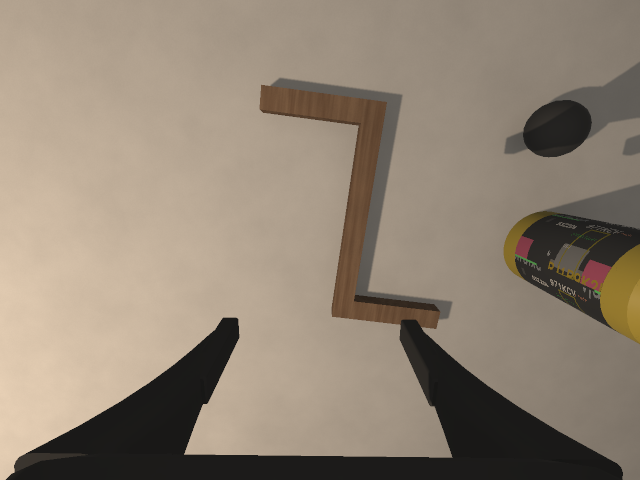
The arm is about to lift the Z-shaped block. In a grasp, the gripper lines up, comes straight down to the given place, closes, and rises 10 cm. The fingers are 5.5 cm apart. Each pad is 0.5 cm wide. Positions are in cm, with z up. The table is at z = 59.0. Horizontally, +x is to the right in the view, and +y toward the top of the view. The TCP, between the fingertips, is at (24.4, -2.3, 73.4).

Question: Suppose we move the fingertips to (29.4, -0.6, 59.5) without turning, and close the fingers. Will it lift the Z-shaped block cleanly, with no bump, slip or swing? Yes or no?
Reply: No

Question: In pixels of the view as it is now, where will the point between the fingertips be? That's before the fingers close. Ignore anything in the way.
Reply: (384, 216)
